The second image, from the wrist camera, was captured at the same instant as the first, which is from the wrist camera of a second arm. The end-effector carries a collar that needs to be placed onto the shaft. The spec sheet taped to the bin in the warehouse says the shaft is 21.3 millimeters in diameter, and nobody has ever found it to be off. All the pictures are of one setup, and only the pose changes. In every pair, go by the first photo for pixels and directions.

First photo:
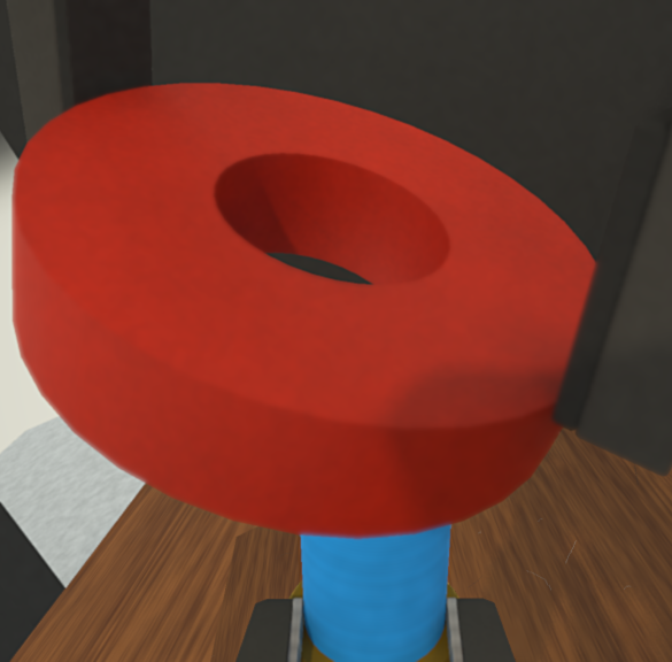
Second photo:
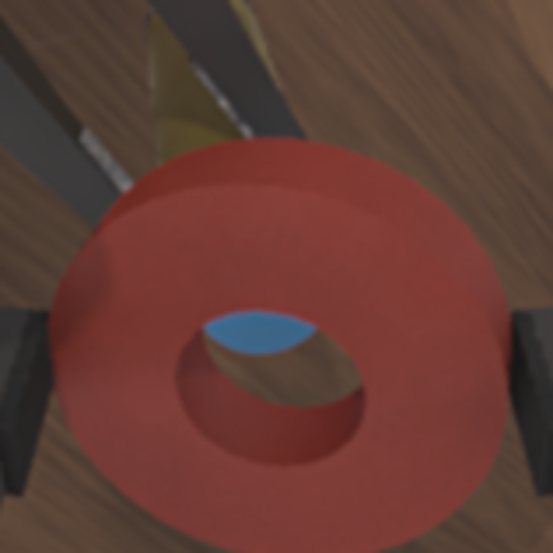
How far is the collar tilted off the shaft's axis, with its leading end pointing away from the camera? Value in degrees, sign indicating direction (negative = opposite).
13

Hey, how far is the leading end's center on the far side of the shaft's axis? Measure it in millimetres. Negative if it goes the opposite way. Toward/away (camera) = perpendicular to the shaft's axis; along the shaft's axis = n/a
-12.0

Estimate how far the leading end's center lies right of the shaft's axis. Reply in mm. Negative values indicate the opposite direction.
-8.2

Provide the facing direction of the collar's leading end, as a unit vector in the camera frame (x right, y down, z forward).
[-0.27, 0.76, 0.59]

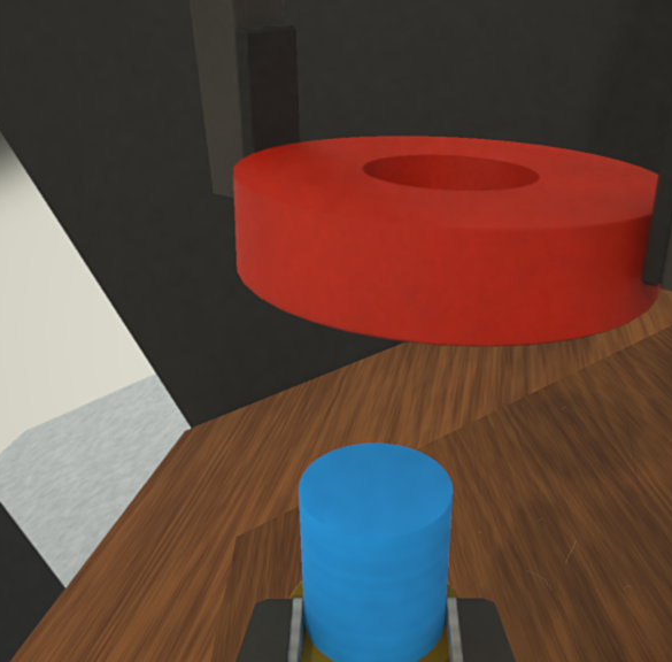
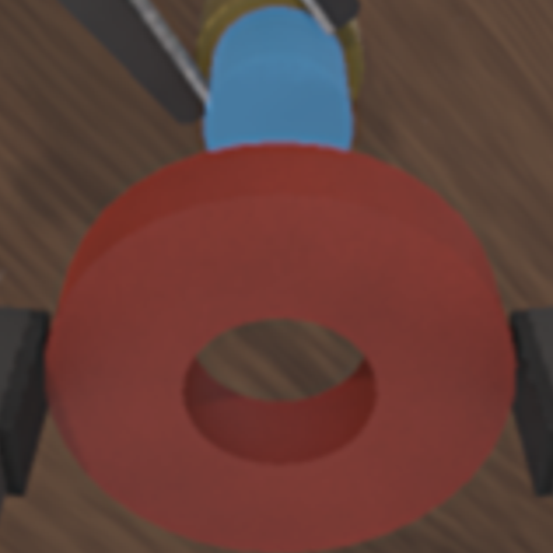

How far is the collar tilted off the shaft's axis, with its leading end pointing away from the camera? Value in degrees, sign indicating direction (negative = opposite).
-2

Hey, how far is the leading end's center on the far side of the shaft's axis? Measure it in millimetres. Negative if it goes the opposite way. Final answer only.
14.5

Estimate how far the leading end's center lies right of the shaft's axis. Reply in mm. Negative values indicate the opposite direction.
8.5

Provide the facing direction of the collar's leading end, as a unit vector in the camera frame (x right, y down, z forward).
[-0.03, 0.92, 0.39]

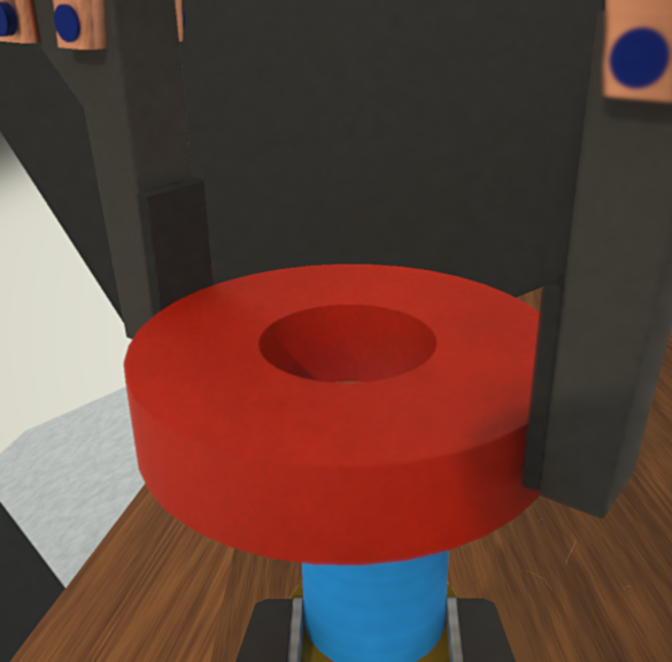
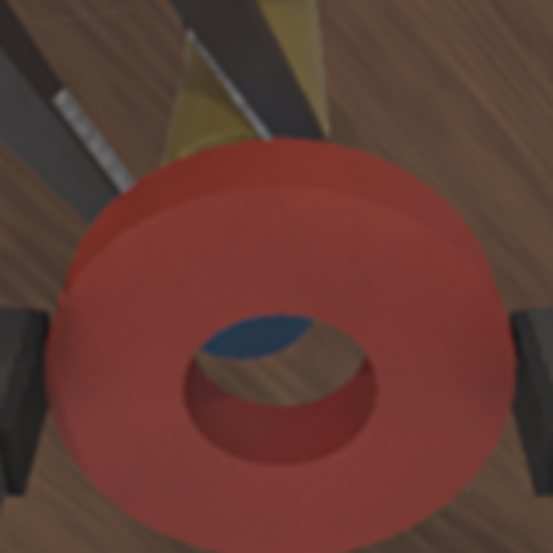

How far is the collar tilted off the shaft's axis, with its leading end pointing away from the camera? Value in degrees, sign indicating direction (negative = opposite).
0

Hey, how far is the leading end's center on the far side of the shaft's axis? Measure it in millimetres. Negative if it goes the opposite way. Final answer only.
4.0

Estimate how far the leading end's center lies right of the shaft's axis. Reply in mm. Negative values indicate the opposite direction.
-3.7

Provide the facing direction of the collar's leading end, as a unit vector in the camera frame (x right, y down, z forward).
[0.00, 0.90, 0.43]
